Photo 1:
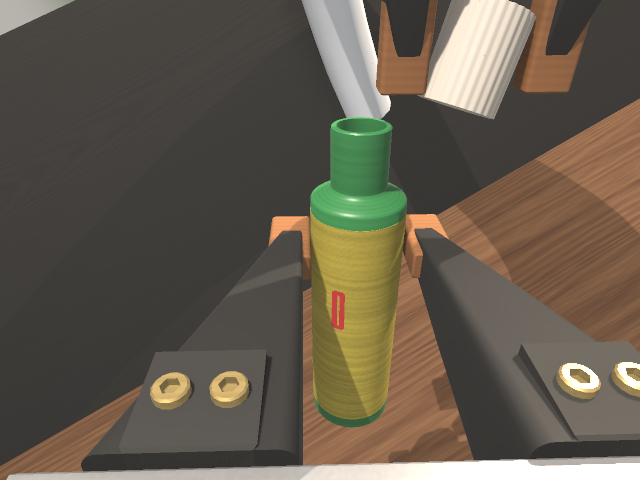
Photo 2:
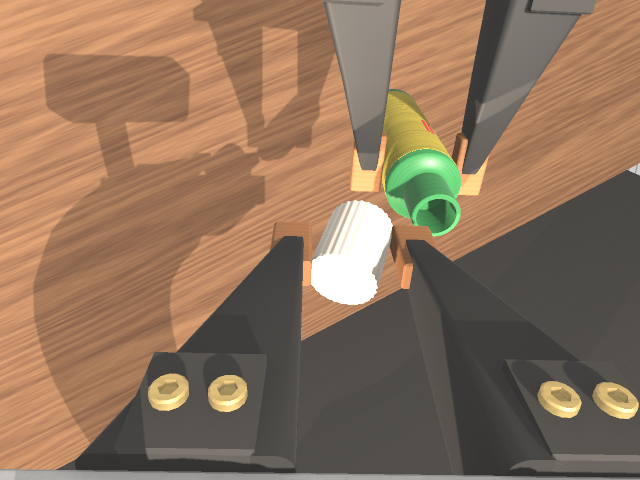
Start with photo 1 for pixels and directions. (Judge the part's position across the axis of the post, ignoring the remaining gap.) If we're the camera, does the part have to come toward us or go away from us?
toward us
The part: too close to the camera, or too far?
Too far
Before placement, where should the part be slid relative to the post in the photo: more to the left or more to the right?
It should be slid more to the left.
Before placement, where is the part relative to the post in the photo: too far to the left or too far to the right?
It's too far to the right.
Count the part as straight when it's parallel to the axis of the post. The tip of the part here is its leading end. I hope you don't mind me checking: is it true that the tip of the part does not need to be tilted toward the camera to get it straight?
Yes
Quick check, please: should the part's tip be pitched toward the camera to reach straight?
No
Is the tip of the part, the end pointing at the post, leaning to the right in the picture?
No
